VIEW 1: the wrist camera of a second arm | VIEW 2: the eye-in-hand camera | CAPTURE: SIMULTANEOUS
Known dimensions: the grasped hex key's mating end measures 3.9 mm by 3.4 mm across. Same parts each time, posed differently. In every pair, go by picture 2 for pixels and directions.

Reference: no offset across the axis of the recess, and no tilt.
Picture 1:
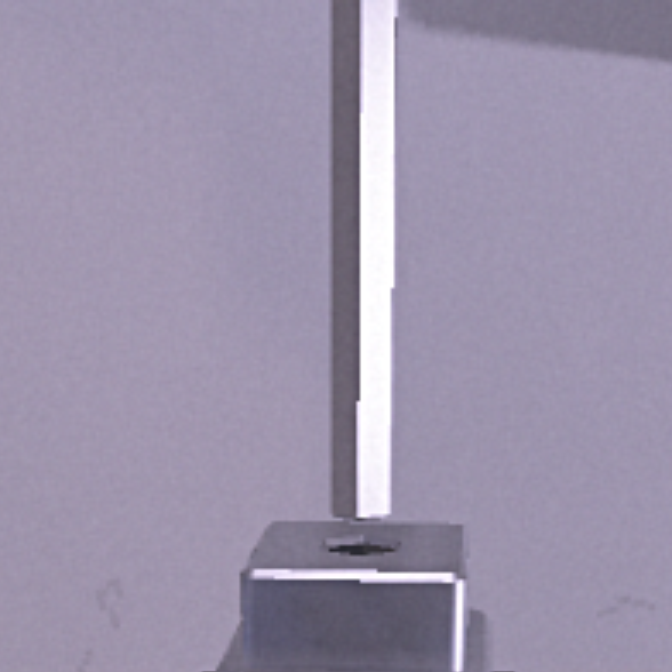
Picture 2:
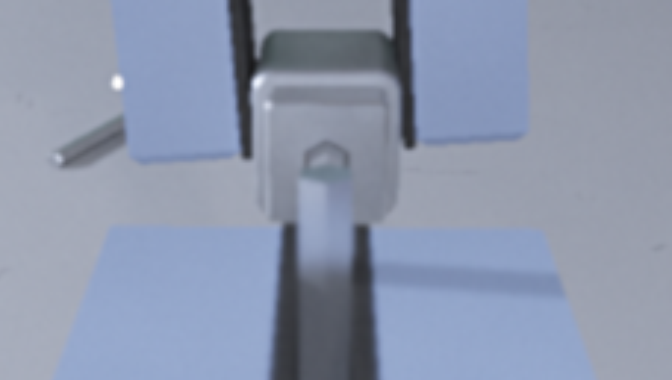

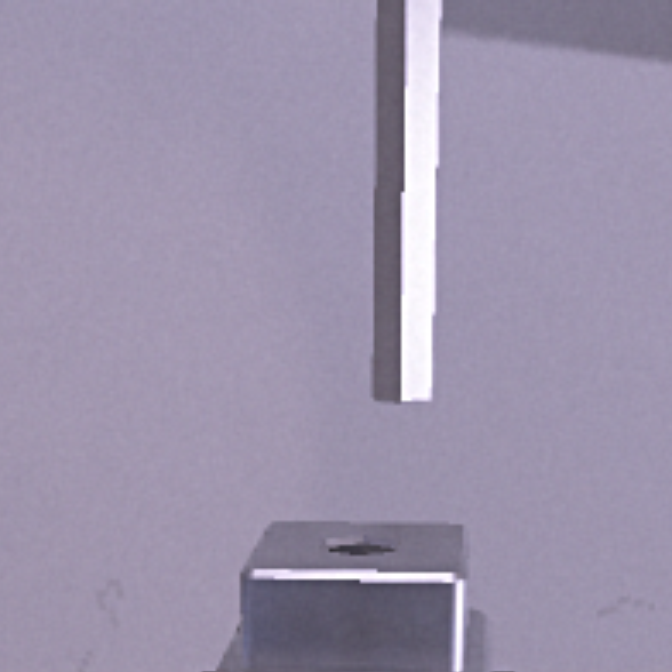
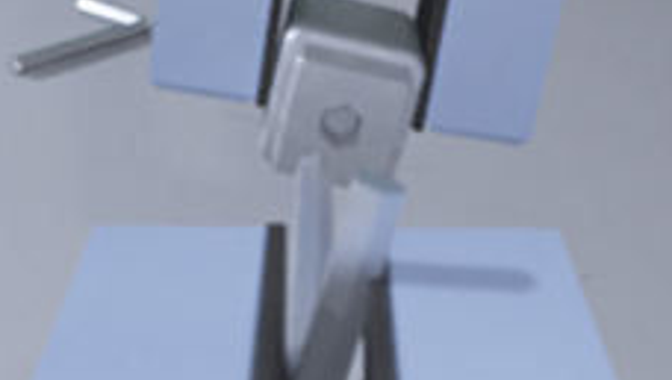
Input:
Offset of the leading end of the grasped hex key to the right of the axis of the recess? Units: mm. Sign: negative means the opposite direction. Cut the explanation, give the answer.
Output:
-2.7

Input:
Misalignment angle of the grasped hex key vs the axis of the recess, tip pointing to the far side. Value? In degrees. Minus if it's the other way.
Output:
0.8

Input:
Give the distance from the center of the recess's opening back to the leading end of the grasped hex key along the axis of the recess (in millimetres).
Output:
8.0

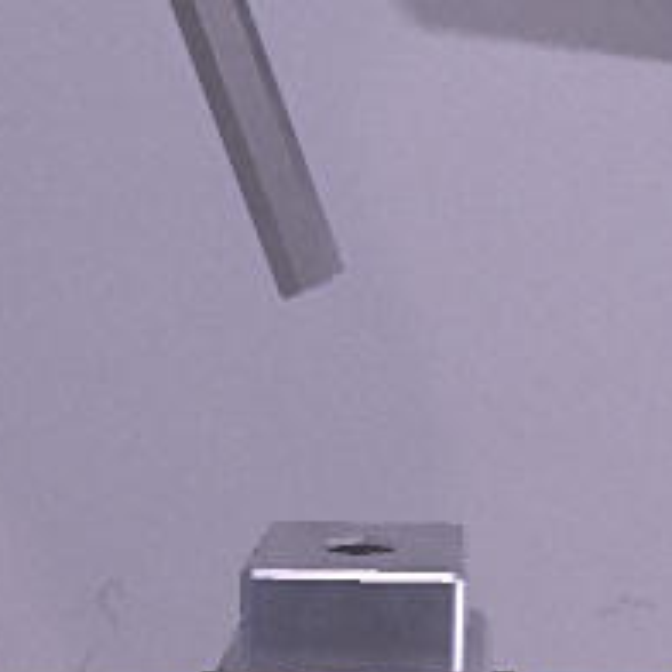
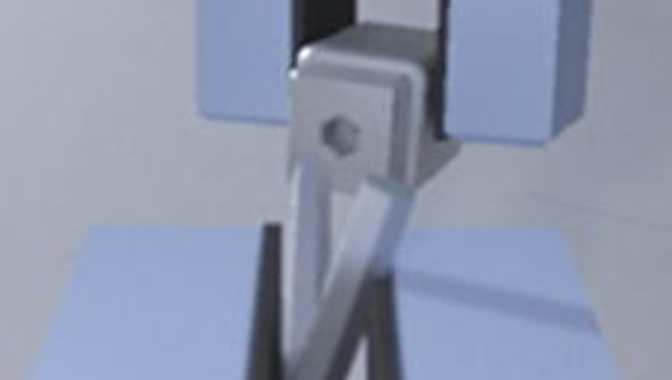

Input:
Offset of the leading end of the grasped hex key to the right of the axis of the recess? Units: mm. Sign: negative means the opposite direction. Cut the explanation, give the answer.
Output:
2.6

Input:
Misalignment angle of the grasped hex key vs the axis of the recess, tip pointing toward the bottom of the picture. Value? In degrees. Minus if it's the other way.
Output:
-3.5

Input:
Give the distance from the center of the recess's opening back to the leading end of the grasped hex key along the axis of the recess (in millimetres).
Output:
14.4
